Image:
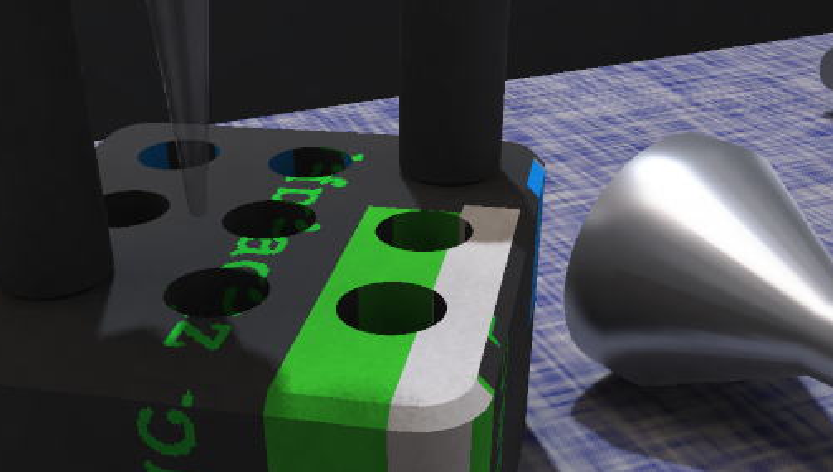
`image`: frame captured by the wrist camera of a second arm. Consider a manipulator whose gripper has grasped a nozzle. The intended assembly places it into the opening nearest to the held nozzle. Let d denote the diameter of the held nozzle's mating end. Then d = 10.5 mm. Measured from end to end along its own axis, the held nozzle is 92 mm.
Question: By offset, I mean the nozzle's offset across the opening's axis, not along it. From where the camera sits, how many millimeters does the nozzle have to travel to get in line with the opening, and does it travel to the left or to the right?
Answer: 1.2 mm, to the right
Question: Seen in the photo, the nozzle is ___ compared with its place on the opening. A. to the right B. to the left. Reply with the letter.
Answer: B
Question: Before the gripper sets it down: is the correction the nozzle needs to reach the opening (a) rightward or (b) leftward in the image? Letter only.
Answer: a
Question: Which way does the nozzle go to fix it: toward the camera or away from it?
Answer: Toward the camera, 3.6 mm.
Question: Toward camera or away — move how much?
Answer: 3.6 mm toward the camera.
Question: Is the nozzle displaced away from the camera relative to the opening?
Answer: Yes
